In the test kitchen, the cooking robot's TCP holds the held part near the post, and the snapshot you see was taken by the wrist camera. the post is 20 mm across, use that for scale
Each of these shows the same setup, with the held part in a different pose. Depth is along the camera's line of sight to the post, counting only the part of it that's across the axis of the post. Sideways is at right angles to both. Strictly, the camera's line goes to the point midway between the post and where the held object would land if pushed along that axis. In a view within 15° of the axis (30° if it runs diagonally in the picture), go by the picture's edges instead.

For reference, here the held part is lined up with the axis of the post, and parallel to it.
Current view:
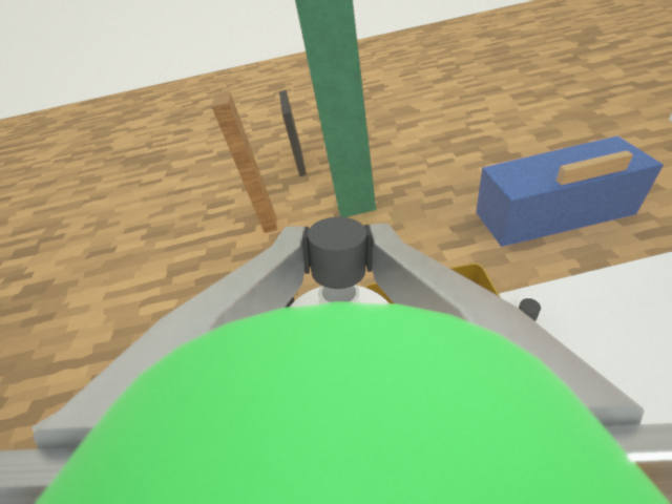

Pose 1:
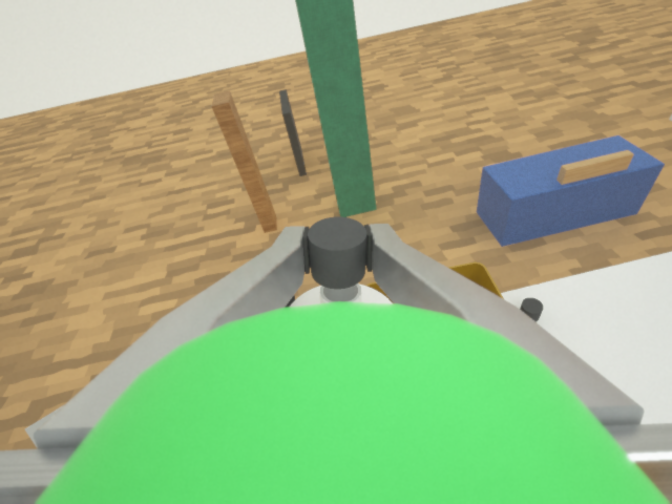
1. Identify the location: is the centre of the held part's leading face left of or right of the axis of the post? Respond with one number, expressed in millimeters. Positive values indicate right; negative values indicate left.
-0.8
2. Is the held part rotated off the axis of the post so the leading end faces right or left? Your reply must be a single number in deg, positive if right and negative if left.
0
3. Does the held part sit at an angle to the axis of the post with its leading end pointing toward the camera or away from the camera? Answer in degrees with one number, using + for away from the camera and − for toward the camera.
0
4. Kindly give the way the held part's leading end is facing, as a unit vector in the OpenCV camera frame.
[0.01, 0.80, 0.59]
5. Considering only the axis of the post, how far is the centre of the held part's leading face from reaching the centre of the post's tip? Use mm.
10.1 mm

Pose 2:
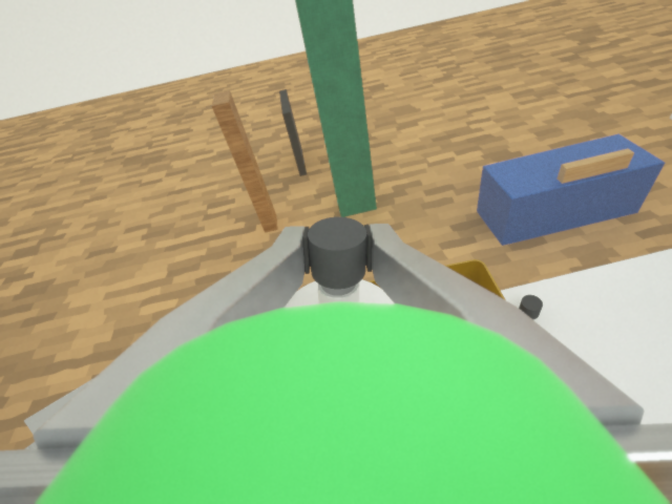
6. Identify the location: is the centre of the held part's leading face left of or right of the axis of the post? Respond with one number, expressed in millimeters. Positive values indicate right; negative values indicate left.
0.2
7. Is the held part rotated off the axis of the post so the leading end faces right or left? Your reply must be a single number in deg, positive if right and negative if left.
0
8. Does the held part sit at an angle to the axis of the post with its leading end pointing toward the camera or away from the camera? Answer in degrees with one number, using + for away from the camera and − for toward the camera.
0
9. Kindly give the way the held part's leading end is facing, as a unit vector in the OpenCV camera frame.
[0.02, 0.80, 0.59]
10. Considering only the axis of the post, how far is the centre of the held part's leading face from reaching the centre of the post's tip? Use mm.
7.9 mm

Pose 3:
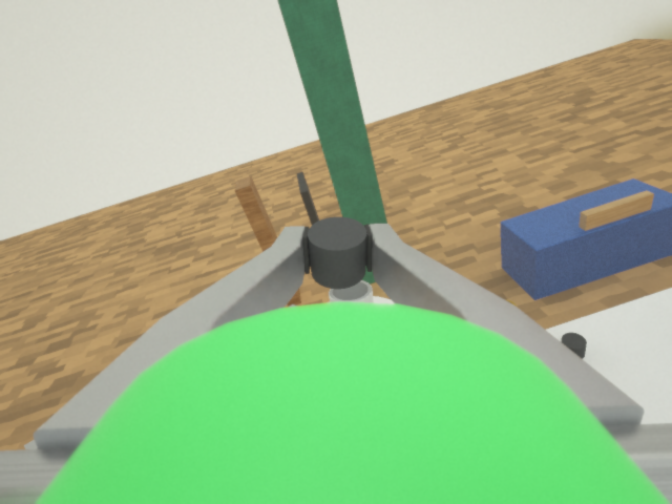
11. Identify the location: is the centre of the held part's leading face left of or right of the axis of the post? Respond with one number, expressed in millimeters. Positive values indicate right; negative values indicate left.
-4.1
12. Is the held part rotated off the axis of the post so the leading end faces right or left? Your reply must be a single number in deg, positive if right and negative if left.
-5
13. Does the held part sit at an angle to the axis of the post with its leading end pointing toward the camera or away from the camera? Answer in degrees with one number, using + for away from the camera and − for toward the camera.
12
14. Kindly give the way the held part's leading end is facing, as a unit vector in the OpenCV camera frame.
[0.02, 0.80, 0.59]
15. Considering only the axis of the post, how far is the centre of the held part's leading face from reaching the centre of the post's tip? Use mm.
8.3 mm

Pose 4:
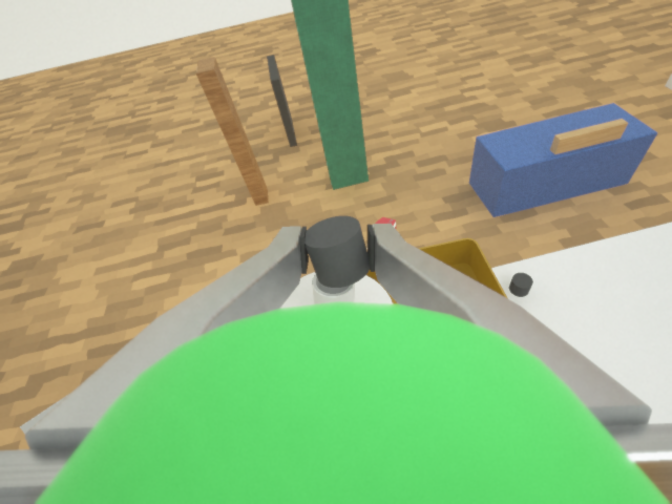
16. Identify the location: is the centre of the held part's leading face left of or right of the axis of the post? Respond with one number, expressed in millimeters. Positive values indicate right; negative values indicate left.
4.9
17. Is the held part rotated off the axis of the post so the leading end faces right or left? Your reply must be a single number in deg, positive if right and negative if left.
13
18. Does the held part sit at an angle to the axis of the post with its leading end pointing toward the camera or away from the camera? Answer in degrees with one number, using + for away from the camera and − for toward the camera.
-9
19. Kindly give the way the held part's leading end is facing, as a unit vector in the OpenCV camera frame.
[0.25, 0.82, 0.52]
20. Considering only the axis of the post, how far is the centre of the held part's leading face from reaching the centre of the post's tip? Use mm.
6.4 mm

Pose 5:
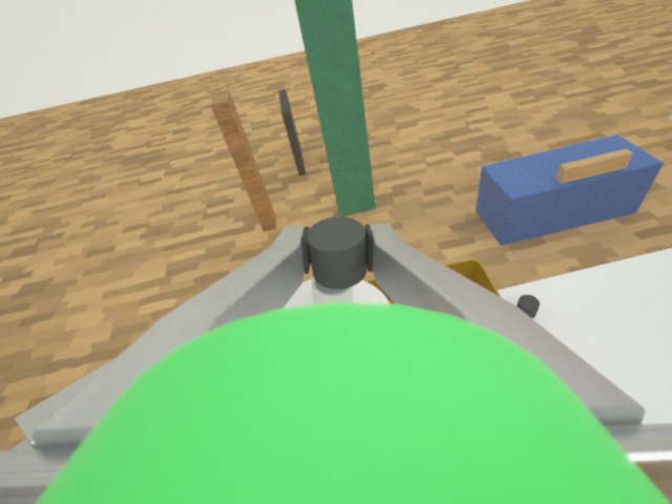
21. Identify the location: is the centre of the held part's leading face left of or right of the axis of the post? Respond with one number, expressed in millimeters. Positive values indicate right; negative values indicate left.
3.9
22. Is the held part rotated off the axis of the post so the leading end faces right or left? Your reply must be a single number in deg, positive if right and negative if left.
3
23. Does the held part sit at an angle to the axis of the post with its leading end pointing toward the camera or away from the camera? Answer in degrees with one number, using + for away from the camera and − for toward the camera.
1
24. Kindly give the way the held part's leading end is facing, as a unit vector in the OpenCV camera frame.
[0.07, 0.79, 0.61]
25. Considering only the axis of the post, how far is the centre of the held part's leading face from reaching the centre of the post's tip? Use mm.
6.9 mm

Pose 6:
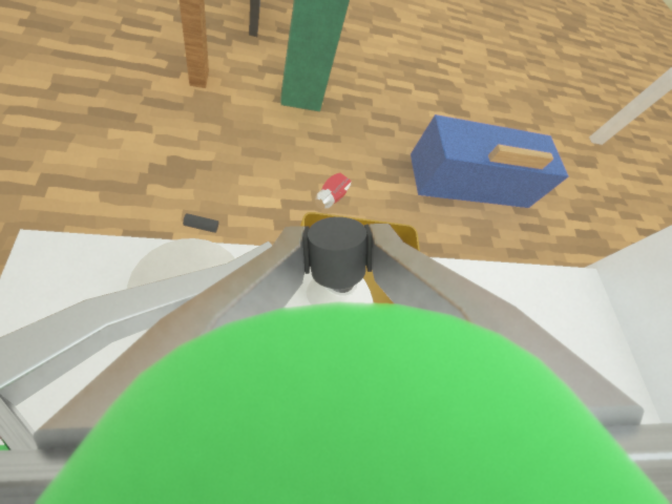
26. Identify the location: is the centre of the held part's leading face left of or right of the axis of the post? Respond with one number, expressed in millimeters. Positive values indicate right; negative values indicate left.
-2.2
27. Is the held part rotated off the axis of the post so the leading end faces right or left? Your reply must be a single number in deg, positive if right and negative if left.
29
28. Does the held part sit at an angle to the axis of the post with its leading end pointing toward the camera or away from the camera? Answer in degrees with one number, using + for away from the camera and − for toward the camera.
-3
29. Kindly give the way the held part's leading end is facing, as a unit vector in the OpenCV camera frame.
[0.02, 0.80, 0.59]
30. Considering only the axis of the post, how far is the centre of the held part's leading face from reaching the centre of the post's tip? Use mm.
6.1 mm

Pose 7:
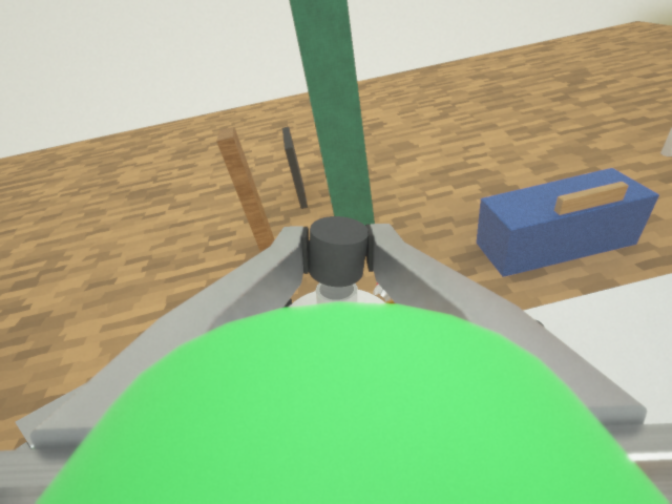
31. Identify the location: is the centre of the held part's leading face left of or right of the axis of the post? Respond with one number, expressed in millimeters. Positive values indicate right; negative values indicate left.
-0.1
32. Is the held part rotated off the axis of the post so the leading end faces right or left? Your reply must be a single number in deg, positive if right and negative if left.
-6
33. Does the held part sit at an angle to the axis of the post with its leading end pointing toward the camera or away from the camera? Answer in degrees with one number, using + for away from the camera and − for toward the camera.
0
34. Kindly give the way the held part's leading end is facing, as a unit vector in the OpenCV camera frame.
[-0.08, 0.86, 0.51]
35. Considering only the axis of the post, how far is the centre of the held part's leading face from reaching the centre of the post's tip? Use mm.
11.8 mm
